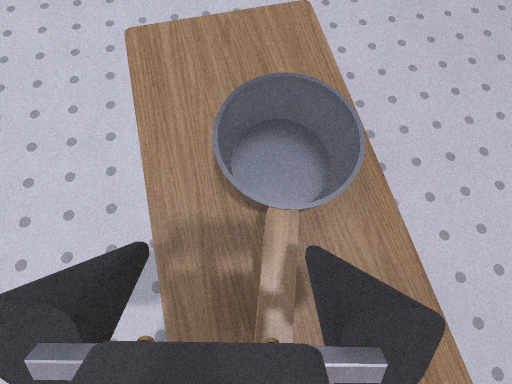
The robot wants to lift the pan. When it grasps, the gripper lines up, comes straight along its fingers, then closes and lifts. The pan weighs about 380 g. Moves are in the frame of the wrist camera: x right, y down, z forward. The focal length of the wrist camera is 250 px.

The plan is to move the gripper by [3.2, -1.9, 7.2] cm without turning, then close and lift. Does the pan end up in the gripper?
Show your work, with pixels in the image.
Open fingertips: [229, 204] and [327, 206]
Their height above the table: 2.4 cm
Way in: clear.
The fingers overlap it by 3.7 cm from their tips.
Width at the pads: 3.5 cm
Once gripped, the pads press on it head-on.
Weight: about 380 g
Center of mass: [282, 163]
The pads can hold that.
Answer: Yes.
